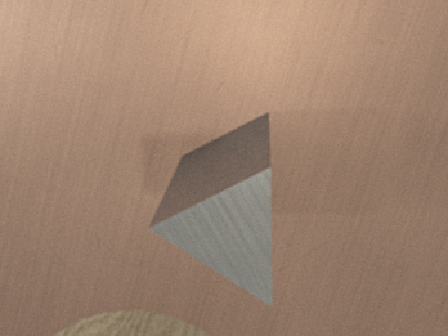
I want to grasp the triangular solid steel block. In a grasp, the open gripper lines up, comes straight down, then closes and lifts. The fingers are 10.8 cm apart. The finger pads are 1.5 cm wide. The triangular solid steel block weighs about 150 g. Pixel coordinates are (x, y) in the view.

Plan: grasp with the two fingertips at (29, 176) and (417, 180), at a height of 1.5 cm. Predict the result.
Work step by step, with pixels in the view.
Way in: clear.
The fingers overlap it by 2.9 cm from their tips.
Width at the pads: 2.6 cm
Once gripped, the pads press on it head-on.
Weight: about 150 g
Center of mass: (236, 191), 0.4 cm horizontally from the middle of where it's gripped
The pads can hold that.
Answer: It's held firmly, and lifts cleanly.
